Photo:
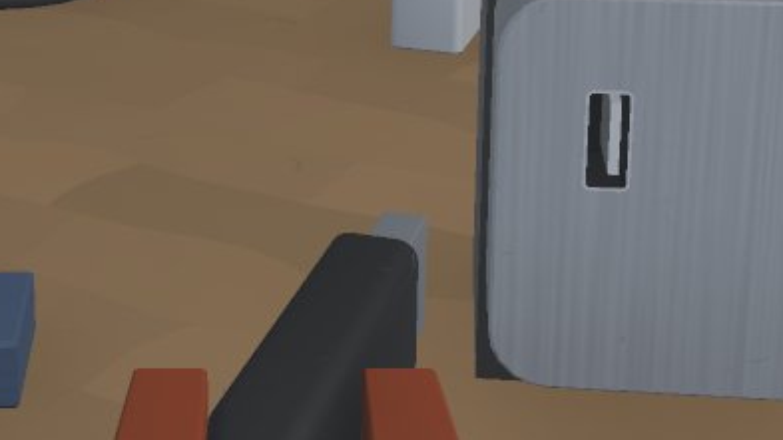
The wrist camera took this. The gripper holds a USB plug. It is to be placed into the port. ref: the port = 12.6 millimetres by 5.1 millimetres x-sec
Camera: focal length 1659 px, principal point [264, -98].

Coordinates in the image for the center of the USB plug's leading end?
[404, 268]
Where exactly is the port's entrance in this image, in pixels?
[607, 141]
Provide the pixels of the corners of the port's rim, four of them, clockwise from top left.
[589, 92], [631, 94], [626, 188], [585, 187]
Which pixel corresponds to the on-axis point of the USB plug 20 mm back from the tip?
[351, 360]
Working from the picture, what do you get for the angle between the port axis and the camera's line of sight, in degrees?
22
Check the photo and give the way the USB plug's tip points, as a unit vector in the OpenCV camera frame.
[0.32, -0.21, 0.93]
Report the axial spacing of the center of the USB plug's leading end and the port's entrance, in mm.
45.1
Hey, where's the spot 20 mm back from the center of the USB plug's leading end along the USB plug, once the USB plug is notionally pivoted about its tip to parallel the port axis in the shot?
[397, 367]
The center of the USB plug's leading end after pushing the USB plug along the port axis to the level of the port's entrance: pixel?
[416, 112]
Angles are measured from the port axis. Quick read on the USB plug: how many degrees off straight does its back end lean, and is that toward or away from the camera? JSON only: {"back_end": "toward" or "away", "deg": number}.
{"back_end": "toward", "deg": 2}
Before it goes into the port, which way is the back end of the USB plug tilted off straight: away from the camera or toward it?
The back end is tilted 2° toward the camera.
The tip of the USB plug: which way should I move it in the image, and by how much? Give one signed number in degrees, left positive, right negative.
12°
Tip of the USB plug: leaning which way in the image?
Right
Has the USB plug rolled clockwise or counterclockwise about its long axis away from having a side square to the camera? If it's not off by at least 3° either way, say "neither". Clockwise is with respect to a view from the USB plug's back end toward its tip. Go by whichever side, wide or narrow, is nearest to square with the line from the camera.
Counterclockwise
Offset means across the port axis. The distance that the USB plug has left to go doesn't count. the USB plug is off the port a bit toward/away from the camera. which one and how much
toward, 5.5 mm
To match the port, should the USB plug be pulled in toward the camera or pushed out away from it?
Pushed out
